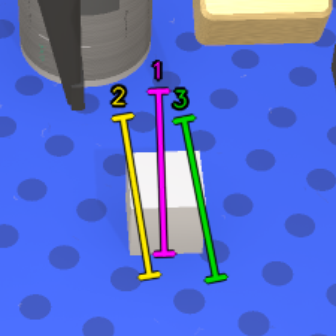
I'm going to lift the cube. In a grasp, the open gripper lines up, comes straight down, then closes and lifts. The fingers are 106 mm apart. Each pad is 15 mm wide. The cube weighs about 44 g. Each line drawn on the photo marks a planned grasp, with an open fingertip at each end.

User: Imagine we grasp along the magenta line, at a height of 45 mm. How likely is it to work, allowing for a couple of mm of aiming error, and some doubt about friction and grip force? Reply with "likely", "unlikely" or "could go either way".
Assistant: unlikely
